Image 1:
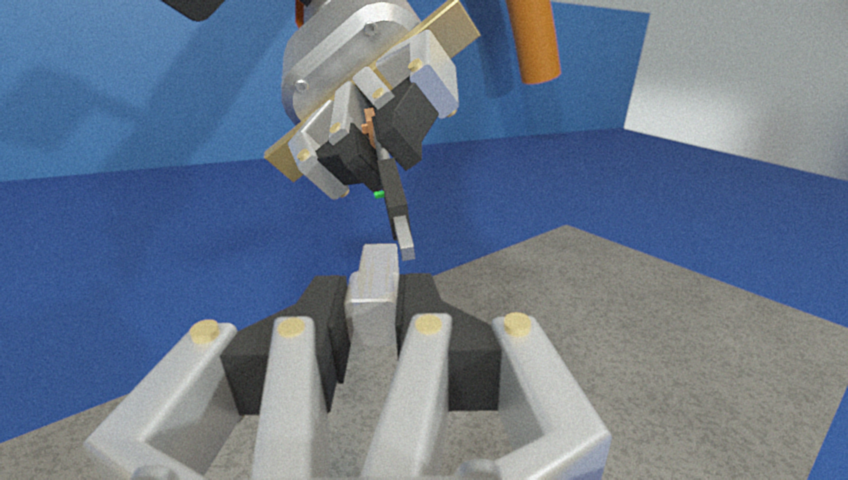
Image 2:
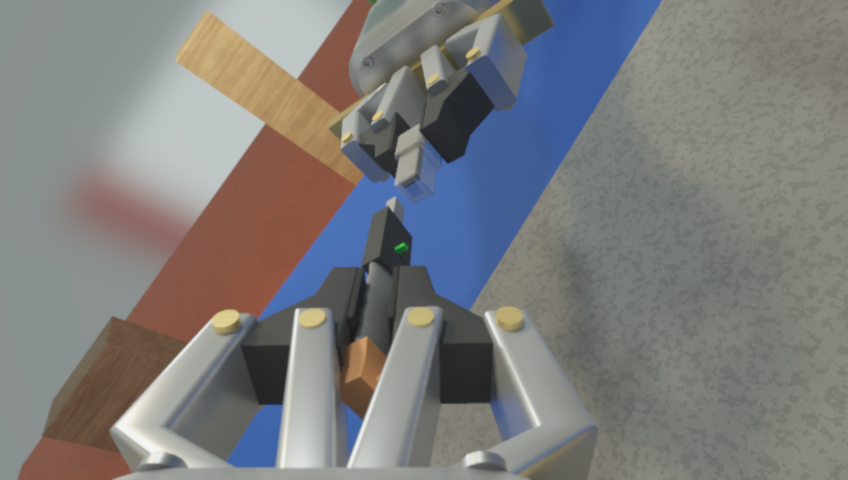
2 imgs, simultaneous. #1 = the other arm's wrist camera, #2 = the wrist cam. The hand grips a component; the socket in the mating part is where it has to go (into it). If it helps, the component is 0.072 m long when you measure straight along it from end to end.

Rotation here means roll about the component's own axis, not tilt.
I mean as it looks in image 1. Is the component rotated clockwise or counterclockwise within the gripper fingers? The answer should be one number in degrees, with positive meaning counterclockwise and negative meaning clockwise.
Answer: -31

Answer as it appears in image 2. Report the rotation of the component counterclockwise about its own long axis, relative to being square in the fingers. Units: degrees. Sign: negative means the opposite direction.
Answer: 31
